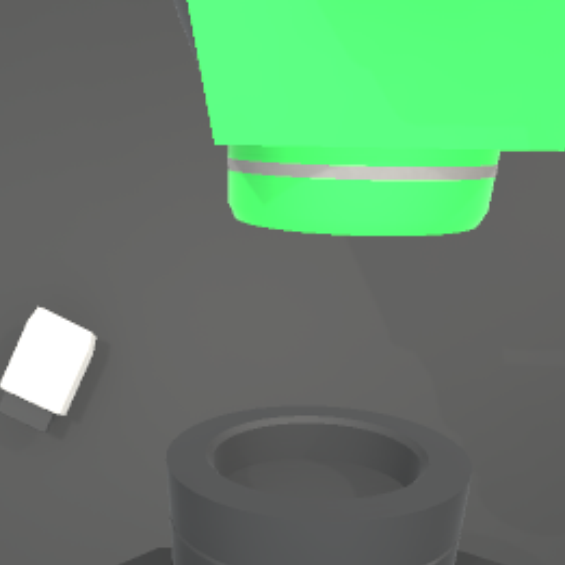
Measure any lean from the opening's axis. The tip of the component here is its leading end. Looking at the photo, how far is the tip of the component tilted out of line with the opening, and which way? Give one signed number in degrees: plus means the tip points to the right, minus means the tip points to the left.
-2°
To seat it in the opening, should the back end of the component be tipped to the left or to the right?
left
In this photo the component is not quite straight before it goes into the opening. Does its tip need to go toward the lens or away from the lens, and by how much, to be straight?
Toward the lens, 5°
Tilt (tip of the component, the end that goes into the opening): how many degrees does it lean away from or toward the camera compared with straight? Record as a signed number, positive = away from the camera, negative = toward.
5°
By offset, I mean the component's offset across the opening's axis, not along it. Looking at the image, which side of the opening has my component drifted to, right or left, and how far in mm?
Right, 2.8 mm
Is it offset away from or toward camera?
Toward
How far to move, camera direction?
3.4 mm away from the camera.
